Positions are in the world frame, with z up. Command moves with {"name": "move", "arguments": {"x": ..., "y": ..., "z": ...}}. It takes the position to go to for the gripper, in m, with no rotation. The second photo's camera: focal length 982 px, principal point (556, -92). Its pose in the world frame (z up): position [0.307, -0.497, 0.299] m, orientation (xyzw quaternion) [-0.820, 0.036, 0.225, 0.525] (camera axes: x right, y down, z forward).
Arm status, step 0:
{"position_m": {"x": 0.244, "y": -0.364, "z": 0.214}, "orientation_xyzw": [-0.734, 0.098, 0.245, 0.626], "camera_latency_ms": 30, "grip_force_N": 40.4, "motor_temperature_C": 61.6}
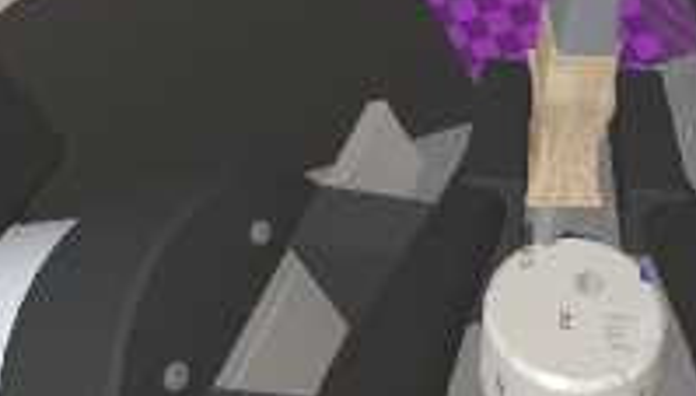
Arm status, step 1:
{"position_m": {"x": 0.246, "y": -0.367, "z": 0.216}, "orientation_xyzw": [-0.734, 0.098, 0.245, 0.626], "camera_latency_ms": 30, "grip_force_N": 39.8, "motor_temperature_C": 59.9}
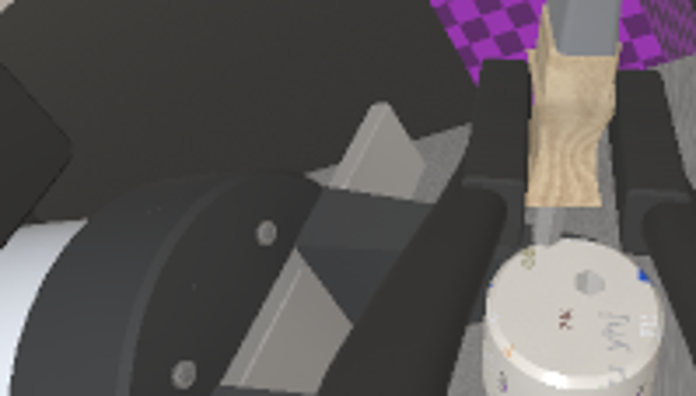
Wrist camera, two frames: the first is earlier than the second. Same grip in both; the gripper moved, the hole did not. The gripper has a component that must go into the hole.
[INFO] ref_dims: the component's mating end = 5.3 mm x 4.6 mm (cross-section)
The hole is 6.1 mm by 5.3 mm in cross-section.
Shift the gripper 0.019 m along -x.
{"name": "move", "arguments": {"x": 0.227, "y": -0.367, "z": 0.216}}
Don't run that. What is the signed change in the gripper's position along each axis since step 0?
{"x": 0.002, "y": -0.003, "z": 0.002}
